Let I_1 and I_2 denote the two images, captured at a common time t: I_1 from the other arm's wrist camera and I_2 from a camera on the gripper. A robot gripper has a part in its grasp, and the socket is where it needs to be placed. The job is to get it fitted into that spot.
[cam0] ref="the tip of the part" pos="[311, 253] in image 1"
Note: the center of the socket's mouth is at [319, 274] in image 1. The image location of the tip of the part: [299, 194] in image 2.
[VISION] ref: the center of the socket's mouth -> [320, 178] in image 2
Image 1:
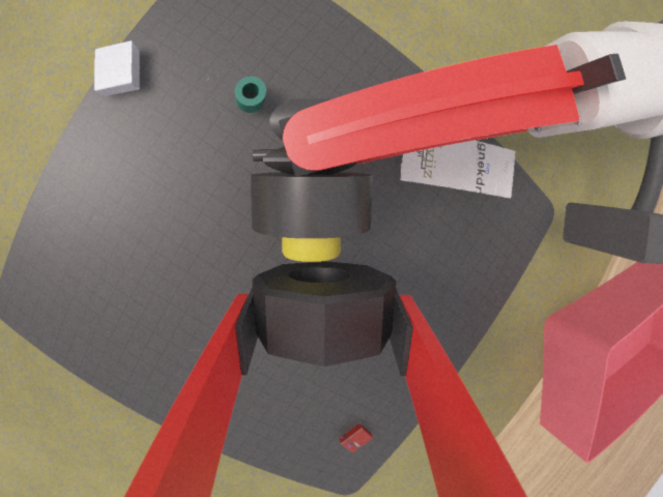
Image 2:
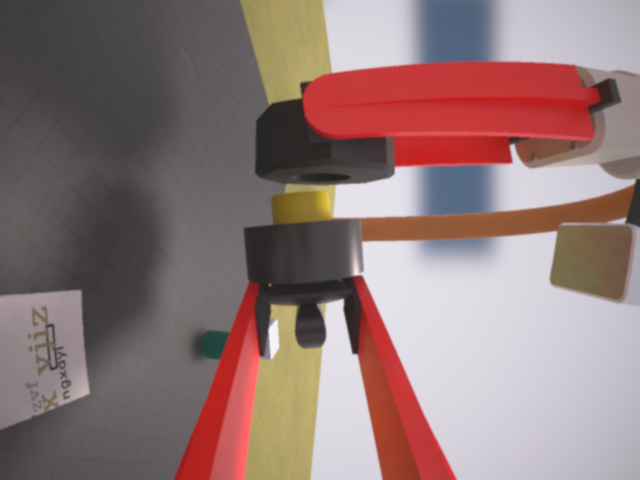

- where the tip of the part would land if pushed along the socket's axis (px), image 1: [311, 268]
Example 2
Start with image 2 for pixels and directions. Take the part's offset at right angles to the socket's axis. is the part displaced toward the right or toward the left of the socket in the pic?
toward the left
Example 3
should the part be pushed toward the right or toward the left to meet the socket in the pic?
toward the right
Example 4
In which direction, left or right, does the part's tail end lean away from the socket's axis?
right
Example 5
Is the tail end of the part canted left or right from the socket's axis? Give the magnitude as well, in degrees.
4° right
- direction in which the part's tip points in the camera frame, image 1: [-0.01, 0.97, 0.25]
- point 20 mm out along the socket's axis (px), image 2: [321, 226]
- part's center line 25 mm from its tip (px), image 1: [311, 195]
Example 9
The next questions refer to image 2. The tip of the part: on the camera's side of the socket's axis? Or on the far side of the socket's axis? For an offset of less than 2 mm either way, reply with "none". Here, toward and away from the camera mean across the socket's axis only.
far side
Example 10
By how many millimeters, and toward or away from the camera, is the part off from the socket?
3.3 mm away from the camera.
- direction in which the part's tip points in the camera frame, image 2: [-0.08, -1.00, -0.04]
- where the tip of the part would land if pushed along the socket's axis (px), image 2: [299, 179]
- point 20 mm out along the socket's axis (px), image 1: [319, 225]
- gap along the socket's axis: 6.6 mm
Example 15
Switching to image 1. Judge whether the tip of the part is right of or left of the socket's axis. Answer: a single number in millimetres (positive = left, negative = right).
3.3
